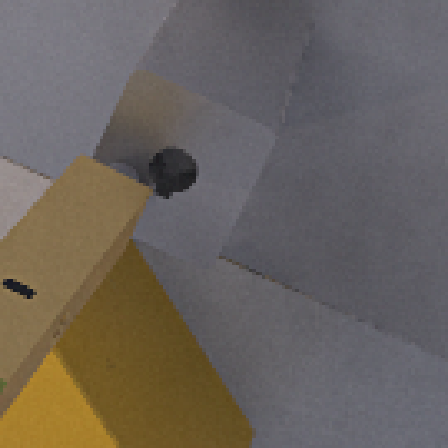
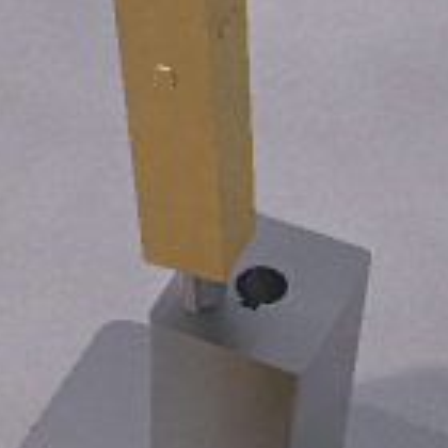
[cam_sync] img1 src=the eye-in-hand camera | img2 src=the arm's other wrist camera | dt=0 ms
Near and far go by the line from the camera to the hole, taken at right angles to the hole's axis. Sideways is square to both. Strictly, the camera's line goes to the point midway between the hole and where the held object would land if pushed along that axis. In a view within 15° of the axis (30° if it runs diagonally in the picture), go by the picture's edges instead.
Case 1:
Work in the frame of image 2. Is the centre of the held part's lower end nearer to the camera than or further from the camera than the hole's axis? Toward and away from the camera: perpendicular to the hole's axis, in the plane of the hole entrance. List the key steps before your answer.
Image 2: leading end at (203, 291), hole at (261, 285)
Image 1: leading end at (119, 181), hole at (173, 170)
Let g be the gap along the axis, d the offset away from image 2's camera, and s the offset to the right in image 2
s ≈ -4.5 mm
In image 2 it looks -0.7 mm out along the axis: 0.71 g + 0.71 d + 0.02 s = -0.7
In image 1 it looks 2.7 mm out along the axis: 0.43 g - 0.84 d - 0.33 s = 2.7
Solving: g = 0.4 mm, d = -1.2 mm
Answer: nearer
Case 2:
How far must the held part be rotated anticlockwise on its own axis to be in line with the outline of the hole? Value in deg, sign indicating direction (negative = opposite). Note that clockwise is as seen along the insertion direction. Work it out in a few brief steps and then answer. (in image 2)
Across its leading end, its midline runs from (182, 286) to (224, 297)
Matched to the hole, that would run from (182, 285) to (224, 297)
So it's rolled about 1° anticlockwise
Answer: -1
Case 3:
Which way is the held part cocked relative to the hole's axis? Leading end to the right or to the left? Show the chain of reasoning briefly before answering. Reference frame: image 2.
Leading end at (203, 291)
20 mm back along its center line: (186, 73)
If it were straight, that would be at (210, 79)
The difference has a component of 25.0 px to the left
At about 14.65 px/mm, that's 25.0 / 14.65 = 1.7 mm
Its rear end leans asin(1.7 / 20) = 5° that way, so its leading end points to the right
Answer: right
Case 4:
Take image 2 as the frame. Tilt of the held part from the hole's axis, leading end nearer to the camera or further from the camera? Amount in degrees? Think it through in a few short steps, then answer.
Leading end at (203, 291)
20 mm back along its center line: (186, 73)
If it were straight, that would be at (210, 79)
The difference has a component of 6.1 px further from the camera
At about 9.79 px/mm, that's 6.1 / 9.79 = 0.6 mm
Its rear end leans asin(0.6 / 20) = 2° that way, so its leading end points nearer to the camera
Answer: 2 degrees nearer
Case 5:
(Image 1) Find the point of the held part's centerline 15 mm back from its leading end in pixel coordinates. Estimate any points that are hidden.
(61, 252)
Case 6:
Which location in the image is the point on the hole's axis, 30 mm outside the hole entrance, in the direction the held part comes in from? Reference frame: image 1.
(92, 342)
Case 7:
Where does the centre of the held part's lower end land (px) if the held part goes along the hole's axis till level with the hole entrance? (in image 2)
(203, 294)
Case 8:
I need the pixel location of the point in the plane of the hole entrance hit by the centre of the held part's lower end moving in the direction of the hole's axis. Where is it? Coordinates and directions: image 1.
(120, 180)
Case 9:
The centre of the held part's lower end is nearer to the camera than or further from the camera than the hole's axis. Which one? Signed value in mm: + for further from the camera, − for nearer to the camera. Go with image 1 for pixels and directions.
2.9
